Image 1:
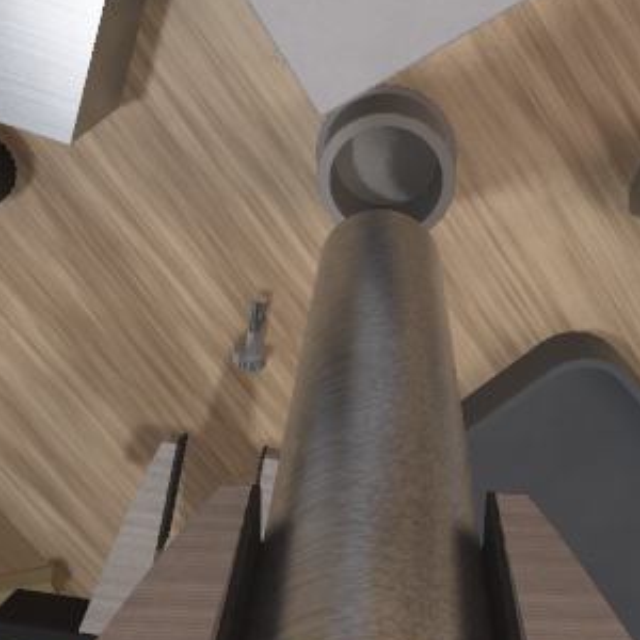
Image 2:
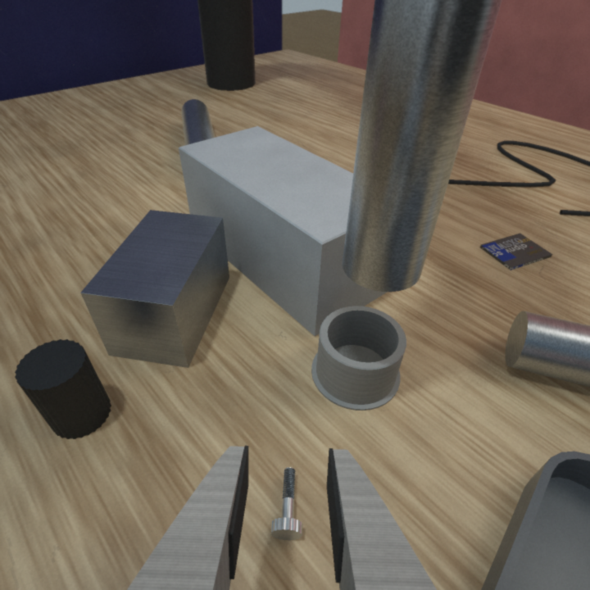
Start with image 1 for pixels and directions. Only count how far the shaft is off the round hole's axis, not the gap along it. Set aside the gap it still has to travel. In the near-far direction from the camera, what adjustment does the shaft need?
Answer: Move it nearer the camera.
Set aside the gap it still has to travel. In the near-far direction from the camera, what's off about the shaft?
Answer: It's too far from the camera.
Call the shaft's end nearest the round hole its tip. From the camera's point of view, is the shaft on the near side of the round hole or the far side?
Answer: The far side.
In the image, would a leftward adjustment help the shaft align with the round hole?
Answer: No
